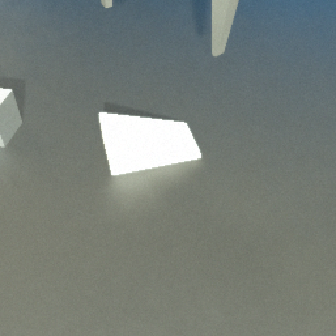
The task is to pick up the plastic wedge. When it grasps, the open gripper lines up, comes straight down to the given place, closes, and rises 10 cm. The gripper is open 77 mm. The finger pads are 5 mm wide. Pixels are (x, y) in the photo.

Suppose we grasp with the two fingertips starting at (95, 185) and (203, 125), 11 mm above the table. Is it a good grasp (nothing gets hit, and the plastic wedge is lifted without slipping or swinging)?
No
